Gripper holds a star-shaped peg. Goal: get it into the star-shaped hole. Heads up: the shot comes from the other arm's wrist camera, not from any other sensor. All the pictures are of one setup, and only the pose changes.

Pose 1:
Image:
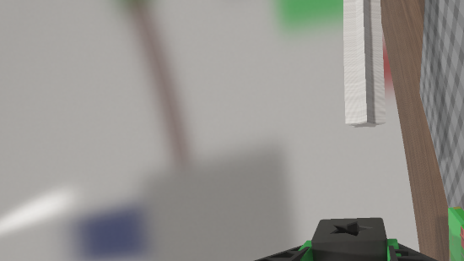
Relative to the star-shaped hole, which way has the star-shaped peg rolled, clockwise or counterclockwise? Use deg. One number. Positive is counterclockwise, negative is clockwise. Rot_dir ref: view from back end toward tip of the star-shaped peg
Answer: -14.1
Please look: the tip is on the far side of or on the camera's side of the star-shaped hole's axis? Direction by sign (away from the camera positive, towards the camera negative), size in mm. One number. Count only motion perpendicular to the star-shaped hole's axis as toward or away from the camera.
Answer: 5.9
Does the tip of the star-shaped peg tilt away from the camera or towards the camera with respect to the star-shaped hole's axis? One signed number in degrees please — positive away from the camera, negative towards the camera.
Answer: -8.3
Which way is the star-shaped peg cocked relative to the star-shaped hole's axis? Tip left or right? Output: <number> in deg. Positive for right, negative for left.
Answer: 0.5
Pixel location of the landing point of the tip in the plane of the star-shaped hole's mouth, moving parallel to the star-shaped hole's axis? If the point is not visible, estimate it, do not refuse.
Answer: [367, 224]

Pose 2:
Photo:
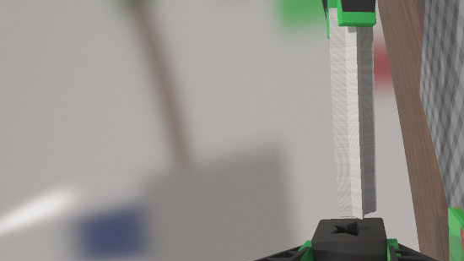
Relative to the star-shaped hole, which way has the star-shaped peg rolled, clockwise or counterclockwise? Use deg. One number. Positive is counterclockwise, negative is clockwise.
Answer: -1.1
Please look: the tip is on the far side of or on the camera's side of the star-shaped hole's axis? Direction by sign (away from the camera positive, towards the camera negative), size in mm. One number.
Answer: 1.9
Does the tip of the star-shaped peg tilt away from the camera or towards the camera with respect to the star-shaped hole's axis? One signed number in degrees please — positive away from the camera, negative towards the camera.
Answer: 7.6
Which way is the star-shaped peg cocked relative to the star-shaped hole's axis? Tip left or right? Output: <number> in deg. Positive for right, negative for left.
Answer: 0.7
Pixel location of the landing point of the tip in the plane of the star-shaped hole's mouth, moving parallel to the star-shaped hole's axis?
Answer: [357, 226]

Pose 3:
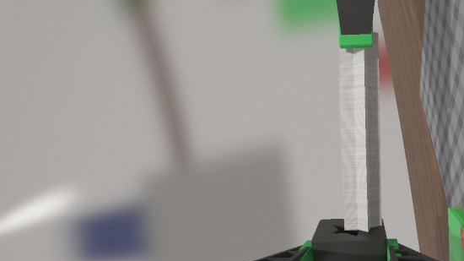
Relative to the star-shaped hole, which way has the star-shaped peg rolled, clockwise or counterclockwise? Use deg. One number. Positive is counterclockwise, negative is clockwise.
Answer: -0.1
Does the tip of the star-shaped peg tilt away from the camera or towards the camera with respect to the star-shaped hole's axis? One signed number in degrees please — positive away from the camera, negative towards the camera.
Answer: -2.4
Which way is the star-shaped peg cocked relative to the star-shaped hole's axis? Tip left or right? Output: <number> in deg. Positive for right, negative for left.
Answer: -0.2
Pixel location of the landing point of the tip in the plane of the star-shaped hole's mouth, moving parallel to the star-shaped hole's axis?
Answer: [361, 227]

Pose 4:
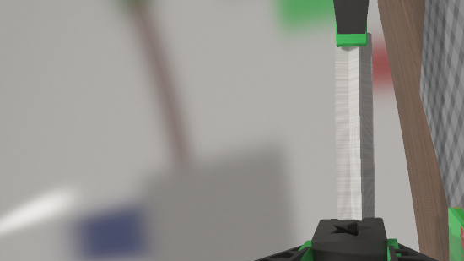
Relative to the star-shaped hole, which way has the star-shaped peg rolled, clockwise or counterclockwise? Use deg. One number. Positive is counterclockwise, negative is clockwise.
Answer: 1.9
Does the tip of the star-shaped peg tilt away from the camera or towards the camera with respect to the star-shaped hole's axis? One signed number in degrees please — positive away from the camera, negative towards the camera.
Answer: -9.3
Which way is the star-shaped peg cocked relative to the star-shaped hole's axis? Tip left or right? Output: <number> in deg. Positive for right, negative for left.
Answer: -0.7
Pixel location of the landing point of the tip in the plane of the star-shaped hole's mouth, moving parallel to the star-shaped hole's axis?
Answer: [355, 228]
